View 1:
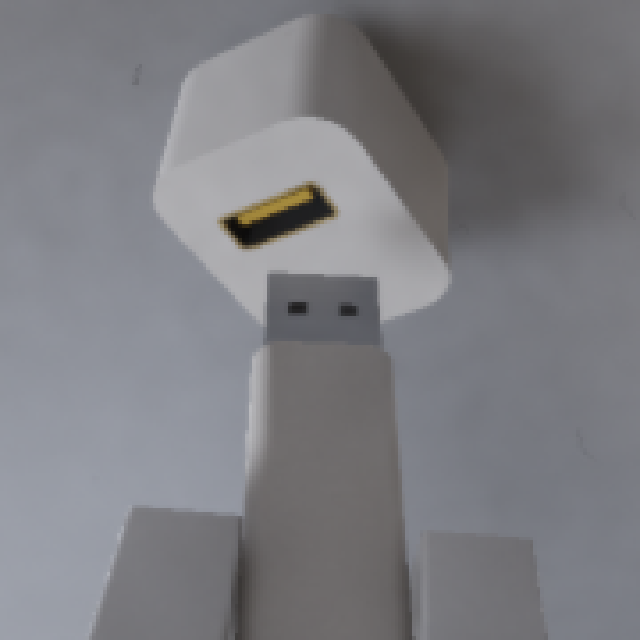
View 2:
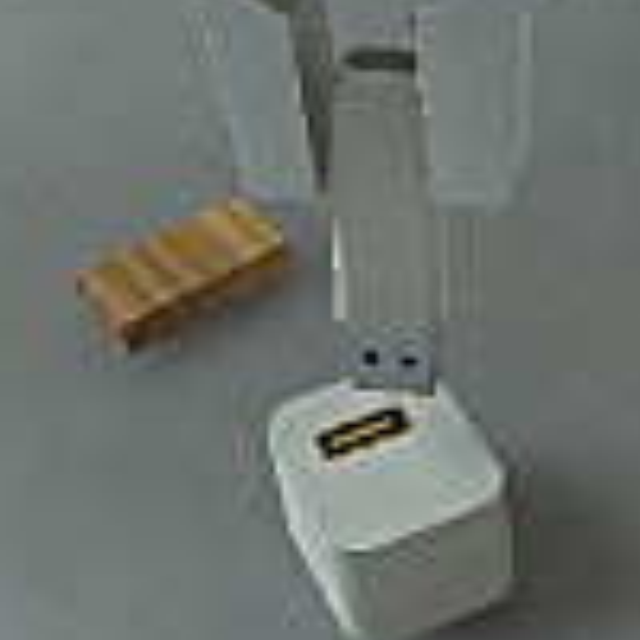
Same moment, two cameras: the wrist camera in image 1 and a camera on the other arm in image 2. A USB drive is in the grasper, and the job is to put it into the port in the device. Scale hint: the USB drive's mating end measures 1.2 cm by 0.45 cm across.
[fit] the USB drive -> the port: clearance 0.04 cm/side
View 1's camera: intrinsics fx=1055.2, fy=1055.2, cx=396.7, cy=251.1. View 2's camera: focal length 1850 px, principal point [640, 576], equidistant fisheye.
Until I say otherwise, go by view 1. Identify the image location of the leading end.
[321, 288]
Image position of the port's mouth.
[278, 217]
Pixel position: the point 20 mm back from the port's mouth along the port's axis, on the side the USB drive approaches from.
[258, 351]
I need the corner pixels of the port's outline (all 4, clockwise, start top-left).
[220, 220], [313, 183], [337, 213], [245, 249]
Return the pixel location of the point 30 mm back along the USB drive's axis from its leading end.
[323, 520]
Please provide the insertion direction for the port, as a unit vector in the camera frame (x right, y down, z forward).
[0.02, -0.71, 0.70]
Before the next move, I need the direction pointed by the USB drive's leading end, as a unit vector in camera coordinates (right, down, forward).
[-0.06, -0.66, 0.75]
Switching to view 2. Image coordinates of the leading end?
[394, 383]
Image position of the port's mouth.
[363, 432]
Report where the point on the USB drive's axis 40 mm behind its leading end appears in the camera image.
[386, 130]
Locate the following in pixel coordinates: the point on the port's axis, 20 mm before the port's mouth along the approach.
[344, 324]
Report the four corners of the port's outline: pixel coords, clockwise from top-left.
[315, 436], [397, 405], [411, 427], [328, 459]
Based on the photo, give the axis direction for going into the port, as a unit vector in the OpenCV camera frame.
[0.02, 0.66, 0.75]
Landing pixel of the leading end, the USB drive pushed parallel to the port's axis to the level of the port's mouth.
[402, 436]
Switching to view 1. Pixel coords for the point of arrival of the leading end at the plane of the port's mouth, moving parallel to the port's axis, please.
[327, 224]
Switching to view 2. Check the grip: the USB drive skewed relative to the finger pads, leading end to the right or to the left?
left
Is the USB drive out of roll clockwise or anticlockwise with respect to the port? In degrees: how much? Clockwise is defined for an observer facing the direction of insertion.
clockwise, 35°
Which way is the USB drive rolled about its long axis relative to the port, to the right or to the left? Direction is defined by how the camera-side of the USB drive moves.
left
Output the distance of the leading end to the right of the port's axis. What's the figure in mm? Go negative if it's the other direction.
5.3
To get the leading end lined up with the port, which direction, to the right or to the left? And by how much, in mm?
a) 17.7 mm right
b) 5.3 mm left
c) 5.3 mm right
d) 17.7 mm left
b
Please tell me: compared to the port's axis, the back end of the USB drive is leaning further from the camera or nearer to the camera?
further
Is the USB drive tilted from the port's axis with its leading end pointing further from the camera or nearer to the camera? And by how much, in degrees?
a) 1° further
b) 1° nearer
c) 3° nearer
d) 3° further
c
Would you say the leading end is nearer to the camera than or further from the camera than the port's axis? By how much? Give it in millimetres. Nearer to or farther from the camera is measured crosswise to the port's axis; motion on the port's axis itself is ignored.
nearer, 2.3 mm
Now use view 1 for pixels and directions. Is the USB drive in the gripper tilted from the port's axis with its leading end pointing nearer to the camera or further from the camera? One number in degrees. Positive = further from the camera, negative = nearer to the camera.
5
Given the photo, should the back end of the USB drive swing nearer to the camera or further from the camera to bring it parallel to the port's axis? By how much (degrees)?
further, 5°
